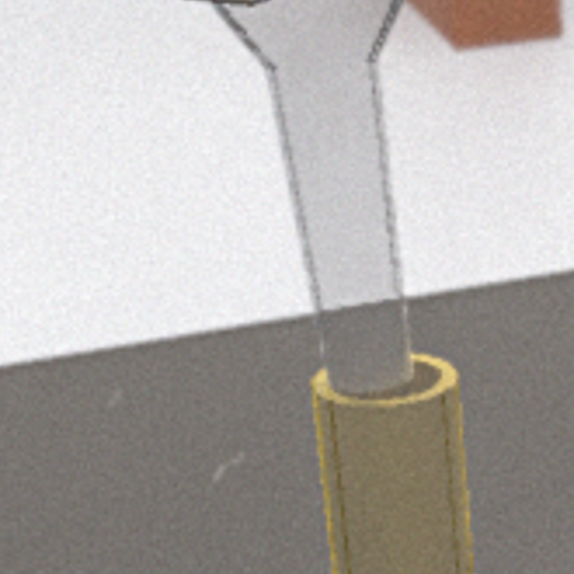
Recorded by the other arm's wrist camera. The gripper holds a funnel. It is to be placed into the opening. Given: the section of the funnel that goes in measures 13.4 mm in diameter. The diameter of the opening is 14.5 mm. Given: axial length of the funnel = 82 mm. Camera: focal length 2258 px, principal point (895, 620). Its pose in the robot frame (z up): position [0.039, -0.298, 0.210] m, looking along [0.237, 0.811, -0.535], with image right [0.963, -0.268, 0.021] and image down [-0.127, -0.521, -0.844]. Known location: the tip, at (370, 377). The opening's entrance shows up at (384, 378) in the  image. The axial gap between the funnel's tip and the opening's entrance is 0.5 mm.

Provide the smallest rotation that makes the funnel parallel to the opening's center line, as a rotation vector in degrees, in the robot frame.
[2, 3, 0]
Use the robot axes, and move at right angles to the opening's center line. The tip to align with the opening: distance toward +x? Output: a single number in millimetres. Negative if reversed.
1.8
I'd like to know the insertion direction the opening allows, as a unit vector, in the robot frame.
[-0.02, -0.08, -1.00]
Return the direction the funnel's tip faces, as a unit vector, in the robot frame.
[0.03, -0.12, -0.99]
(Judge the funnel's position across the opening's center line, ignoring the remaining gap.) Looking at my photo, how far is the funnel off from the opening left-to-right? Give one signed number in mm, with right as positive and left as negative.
-1.8 mm
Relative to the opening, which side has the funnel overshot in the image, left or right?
Left
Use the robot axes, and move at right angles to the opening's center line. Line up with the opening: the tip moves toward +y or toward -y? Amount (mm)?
+y, 0.5 mm
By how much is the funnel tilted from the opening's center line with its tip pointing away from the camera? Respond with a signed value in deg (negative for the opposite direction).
-2
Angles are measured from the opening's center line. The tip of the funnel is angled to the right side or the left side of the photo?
It is angled to the right side.
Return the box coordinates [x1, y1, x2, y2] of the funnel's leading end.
[327, 363, 413, 392]
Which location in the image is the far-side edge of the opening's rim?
(382, 358)
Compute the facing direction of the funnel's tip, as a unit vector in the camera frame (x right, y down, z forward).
[0.04, 0.90, 0.44]
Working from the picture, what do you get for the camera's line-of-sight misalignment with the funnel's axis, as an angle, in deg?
71°
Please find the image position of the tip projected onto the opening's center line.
(384, 375)
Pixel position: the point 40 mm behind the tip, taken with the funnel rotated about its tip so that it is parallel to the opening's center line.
(339, 63)
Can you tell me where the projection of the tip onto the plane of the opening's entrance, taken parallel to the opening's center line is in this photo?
(371, 381)
